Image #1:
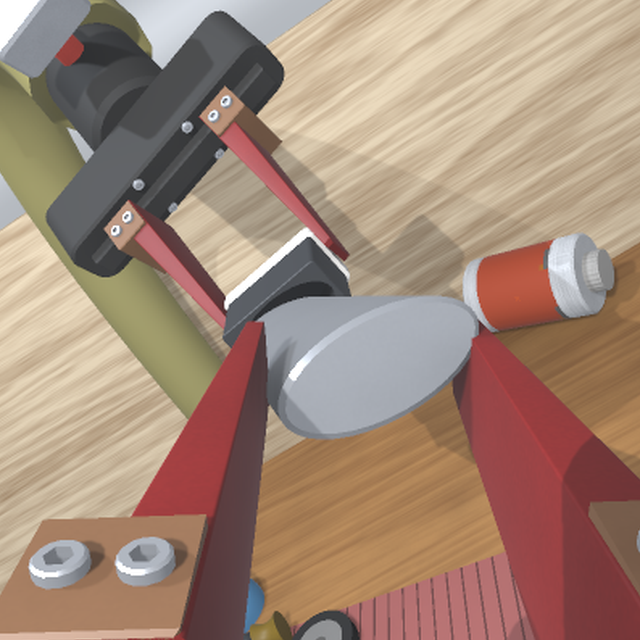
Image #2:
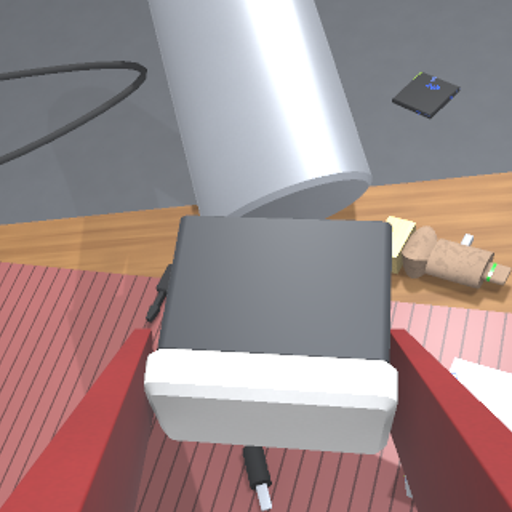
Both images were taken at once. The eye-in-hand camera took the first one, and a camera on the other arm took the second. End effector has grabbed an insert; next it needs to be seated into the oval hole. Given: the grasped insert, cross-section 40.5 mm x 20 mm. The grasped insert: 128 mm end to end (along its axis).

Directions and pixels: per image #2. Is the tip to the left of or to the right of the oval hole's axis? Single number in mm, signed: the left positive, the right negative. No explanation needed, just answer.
+0.3
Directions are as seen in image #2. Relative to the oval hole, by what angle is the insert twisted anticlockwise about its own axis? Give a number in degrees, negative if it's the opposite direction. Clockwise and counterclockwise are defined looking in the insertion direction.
-16
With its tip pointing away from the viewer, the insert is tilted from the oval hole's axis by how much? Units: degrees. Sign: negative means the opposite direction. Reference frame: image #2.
+9
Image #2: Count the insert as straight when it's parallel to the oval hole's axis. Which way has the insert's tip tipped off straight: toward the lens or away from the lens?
Away from the lens, by 9°.
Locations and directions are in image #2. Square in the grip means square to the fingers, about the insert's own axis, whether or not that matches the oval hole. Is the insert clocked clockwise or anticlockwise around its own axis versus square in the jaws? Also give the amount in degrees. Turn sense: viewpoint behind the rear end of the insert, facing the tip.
25° anticlockwise
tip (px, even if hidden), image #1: [288, 333]
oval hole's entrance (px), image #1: [288, 322]
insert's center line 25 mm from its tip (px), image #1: [299, 336]
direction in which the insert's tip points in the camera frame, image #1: [-0.18, -0.09, 0.98]
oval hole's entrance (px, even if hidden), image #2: [286, 251]
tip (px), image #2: [288, 215]
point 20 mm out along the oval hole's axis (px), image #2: [292, 181]
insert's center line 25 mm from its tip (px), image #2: [262, 124]
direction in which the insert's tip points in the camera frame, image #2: [0.22, 0.93, -0.30]
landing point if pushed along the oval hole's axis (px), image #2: [284, 251]
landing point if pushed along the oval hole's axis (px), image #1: [288, 322]
